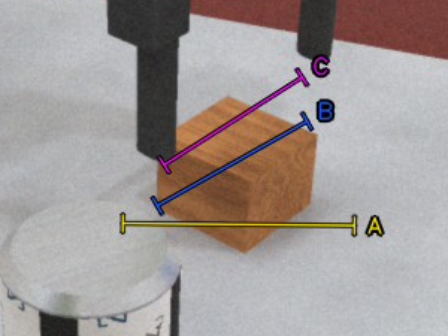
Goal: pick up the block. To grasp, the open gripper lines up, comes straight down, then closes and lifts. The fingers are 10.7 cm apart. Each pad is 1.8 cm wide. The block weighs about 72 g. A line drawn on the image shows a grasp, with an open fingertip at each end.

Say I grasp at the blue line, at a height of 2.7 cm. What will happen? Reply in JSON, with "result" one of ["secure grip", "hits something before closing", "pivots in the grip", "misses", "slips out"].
{"result": "secure grip"}
